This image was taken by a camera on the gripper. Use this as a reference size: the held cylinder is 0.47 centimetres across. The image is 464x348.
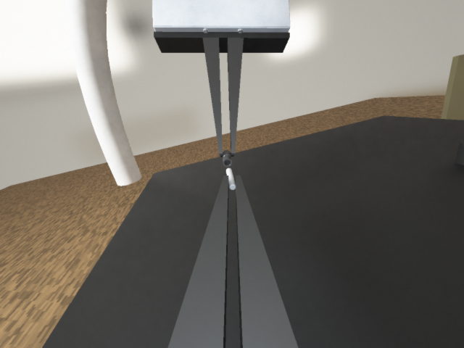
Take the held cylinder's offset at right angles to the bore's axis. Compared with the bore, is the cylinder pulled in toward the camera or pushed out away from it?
Pulled in
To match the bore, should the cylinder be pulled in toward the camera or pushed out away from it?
Pushed out
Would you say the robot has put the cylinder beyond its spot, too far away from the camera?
No
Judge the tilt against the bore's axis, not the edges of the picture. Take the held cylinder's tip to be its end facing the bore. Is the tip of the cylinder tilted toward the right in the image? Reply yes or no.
no
